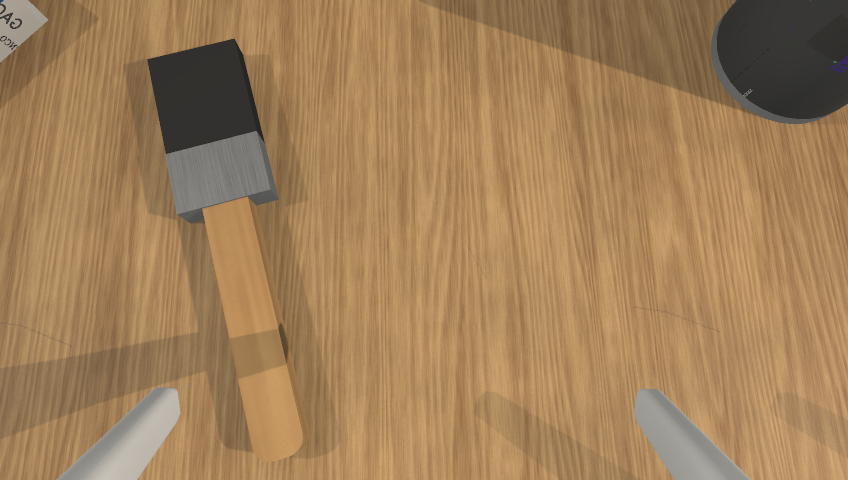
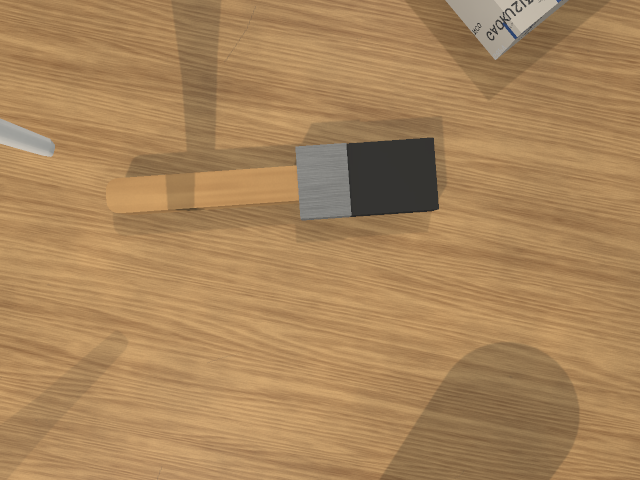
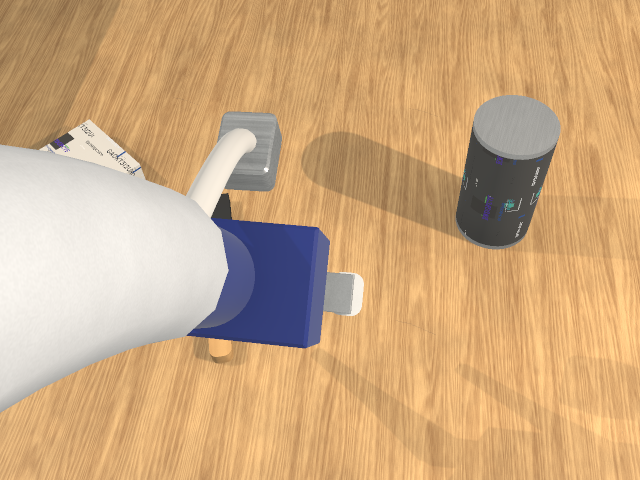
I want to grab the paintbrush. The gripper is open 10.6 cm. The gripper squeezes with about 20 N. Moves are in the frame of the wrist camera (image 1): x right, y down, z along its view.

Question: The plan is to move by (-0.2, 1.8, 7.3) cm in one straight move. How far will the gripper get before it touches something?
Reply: About 6.9 cm

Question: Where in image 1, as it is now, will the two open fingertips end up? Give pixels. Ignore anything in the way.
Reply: (266, 389) and (551, 390)

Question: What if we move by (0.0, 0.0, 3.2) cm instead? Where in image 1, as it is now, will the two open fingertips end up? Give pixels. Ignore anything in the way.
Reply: (230, 368) and (592, 370)

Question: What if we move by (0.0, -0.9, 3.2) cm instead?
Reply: (231, 338) and (591, 340)
